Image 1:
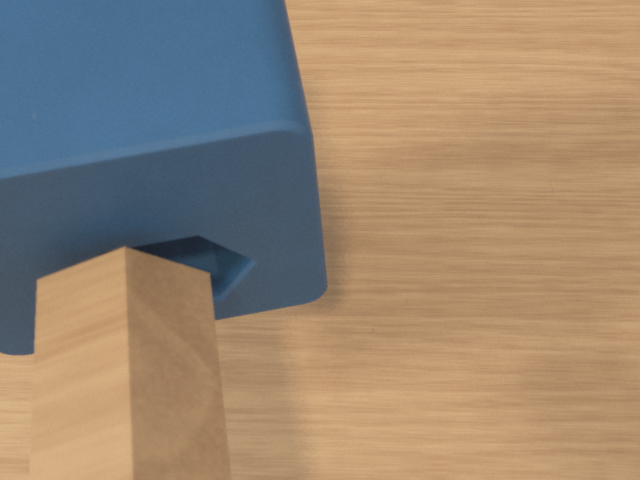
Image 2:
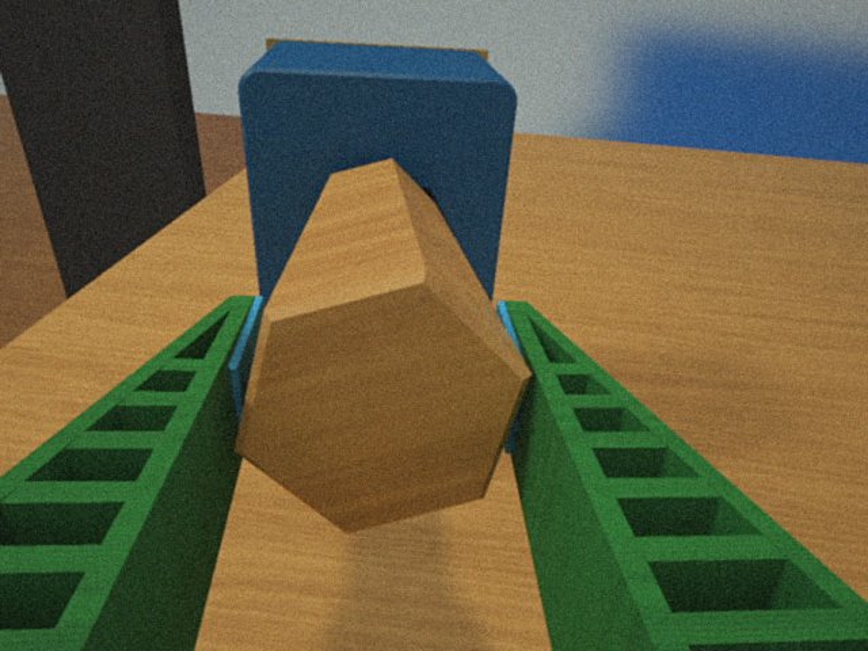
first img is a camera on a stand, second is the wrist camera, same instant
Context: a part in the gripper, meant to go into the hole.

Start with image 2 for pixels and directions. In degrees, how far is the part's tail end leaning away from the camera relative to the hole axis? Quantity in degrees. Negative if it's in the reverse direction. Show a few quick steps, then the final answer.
If it were straight, the part would be seen about 22° from end-on
It's seen about 11° from end-on
Its tail end leans 22 - 11 = 11° towards the camera, so its tip points away from the camera
Final answer: -11
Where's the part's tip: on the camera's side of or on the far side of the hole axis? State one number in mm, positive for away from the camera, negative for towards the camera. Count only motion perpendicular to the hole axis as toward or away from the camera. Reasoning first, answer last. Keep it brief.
Image 2: tip at [376, 218], hole at [397, 237]
Image 1: tip at [125, 299], hole at [166, 278]
Let g be the gap along the axis, d the offset away from image 2's camera, and s the offset to the right in image 2
s ≈ -7.0 mm
In image 2 it looks -7.1 mm out along the axis: 0.4 g + 0.92 d + 0.04 s = -7.1
In image 1 it looks 3.5 mm out along the axis: 0.91 g + 0.41 d - 0.1 s = 3.5
Solving: g = 8.0 mm, d = -10.9 mm
Final answer: -10.9
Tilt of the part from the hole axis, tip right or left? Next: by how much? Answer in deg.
1 degree left
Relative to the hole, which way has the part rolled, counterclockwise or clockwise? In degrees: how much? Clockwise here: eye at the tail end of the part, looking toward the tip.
16 degrees counterclockwise
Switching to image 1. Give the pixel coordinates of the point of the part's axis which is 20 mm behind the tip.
[128, 379]
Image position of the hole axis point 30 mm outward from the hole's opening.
[180, 401]
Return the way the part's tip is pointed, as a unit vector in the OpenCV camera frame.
[-0.16, -0.79, 0.59]
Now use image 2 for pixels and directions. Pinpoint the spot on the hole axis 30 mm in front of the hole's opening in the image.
[400, 275]
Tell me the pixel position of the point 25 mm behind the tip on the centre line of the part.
[376, 234]
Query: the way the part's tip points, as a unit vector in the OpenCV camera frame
[-0.10, -0.36, 0.93]
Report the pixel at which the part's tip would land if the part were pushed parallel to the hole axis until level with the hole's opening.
[376, 209]
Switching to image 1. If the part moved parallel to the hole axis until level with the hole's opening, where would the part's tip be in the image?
[123, 266]
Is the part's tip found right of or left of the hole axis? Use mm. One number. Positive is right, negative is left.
-9.6
